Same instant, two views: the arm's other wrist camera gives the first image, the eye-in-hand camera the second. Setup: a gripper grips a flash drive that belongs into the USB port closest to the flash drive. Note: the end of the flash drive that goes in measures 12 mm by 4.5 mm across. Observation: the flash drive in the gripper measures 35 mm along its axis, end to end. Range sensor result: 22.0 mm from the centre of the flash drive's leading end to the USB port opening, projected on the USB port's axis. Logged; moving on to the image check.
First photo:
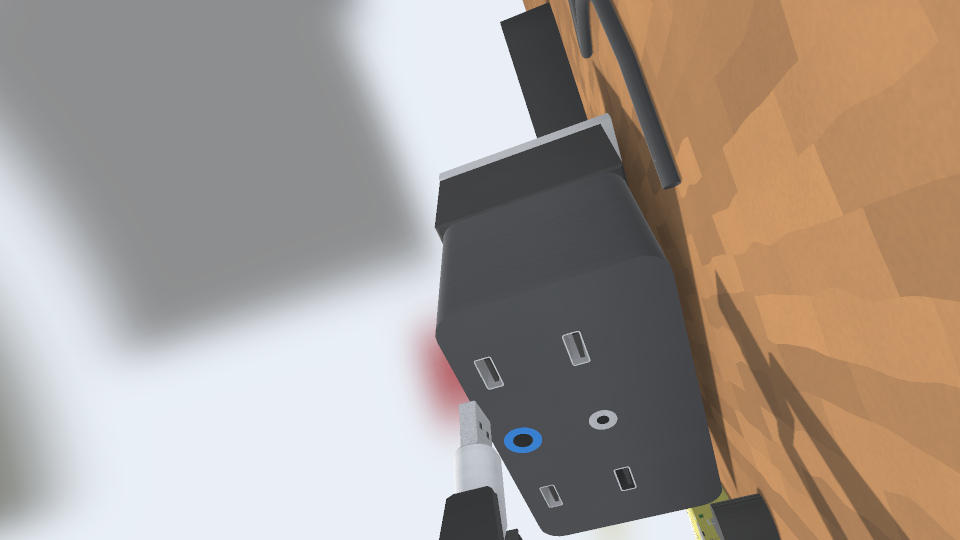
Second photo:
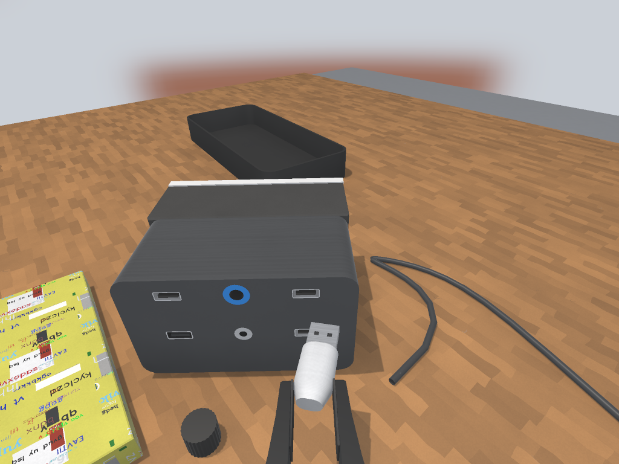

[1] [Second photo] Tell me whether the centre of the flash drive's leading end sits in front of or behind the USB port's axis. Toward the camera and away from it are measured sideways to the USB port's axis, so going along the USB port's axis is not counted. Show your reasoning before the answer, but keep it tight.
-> The second photo: tip at x=325, y=327, USB port at x=305, y=293
The first photo: tip at x=474, y=412, USB port at x=489, y=373
Let g be the gap along the axis, d the offset away from the second photo's camera, and s the offset to the right in the second photo
s ≈ 8.1 mm
In the second photo it looks 13.9 mm out along the axis: 0.69 g + 0.72 d - 0.02 s = 13.9
In the first photo it looks 10.1 mm out along the axis: 0.69 g - 0.24 d - 0.68 s = 10.1
Solving: g = 22.1 mm, d = -1.6 mm
Answer: in front
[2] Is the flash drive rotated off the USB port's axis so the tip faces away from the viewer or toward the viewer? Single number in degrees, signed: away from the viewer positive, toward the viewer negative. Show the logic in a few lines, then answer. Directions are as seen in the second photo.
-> Tip at x=325, y=327
30 mm back along its center line: x=311, y=391
If it were straight, that would be at x=329, y=394
The difference has a component of 1.1 px toward the viewer
At about 1.65 px/mm, that's 1.1 / 1.65 = 0.7 mm
Its rear end leans asin(0.7 / 30) = 1° that way, so its tip points away from the viewer
Answer: 1
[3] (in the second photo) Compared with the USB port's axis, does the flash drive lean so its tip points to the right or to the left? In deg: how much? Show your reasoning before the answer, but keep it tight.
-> Tip at x=325, y=327
30 mm back along its center line: x=311, y=391
If it were straight, that would be at x=329, y=394
The difference has a component of 17.4 px to the left
At about 2.85 px/mm, that's 17.4 / 2.85 = 6.1 mm
Its rear end leans asin(6.1 / 30) = 12° that way, so its tip points to the right
Answer: right, 12°
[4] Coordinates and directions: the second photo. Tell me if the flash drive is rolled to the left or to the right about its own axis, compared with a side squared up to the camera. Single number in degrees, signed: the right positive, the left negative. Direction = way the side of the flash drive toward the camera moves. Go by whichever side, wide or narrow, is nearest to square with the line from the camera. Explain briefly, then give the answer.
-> Across its tip, its midline runs from x=311, y=325 to x=339, y=329
Square to the camera, that would run from x=311, y=323 to x=339, y=330
So it's rolled about 8° to the left
Answer: -8
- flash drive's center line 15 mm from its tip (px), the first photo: x=478, y=466
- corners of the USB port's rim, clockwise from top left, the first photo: x=474, y=361, x=489, y=357, x=503, y=384, x=488, y=388
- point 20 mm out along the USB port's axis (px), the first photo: x=490, y=424
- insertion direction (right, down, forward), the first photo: [-0.01, -0.55, 0.83]
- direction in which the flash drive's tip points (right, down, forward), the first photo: [-0.06, -0.71, 0.71]
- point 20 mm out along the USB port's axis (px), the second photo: x=306, y=326
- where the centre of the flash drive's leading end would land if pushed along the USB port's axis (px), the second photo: x=323, y=290
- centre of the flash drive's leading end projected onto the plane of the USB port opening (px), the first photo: x=474, y=356
